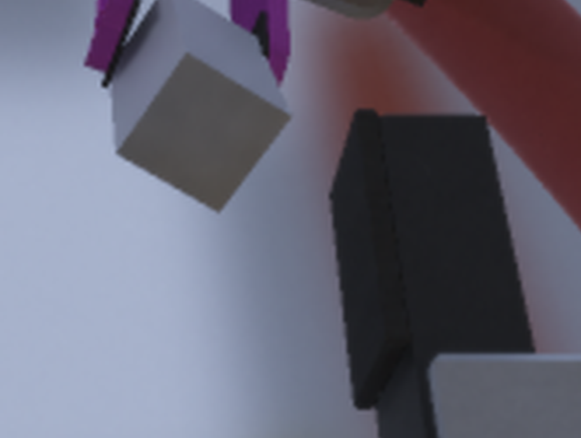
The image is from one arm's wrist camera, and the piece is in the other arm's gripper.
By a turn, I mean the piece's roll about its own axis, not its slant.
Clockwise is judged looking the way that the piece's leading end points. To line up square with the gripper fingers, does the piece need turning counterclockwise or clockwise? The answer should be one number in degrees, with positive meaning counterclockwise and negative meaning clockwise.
-12
